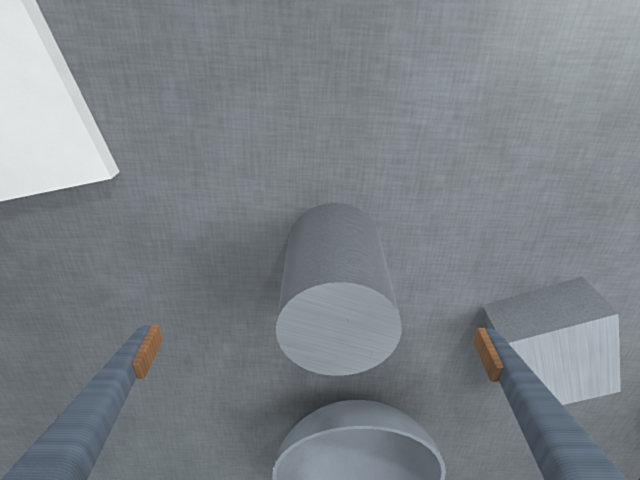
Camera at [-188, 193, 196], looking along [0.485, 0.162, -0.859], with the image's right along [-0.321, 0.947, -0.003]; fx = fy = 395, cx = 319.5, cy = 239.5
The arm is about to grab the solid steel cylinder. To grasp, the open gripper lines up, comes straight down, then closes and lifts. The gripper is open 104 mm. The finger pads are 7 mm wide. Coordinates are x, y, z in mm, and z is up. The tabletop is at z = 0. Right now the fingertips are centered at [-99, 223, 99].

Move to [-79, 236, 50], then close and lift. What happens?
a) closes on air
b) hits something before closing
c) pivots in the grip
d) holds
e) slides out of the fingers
d

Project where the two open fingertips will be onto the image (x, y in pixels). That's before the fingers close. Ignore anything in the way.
[220, 293] and [442, 295]

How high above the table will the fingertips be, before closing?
50 mm

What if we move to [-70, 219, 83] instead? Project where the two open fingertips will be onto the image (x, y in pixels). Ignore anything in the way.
[158, 350] and [416, 352]

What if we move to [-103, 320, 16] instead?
[395, 260] and [585, 262]

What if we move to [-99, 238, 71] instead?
[225, 290] and [485, 292]

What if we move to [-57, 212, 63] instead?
[153, 333] and [381, 335]

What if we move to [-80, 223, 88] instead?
[165, 344] and [440, 347]

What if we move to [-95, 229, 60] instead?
[206, 275] and [452, 278]

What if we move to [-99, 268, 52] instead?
[298, 281] and [527, 283]

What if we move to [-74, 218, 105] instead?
[133, 390] and [432, 392]
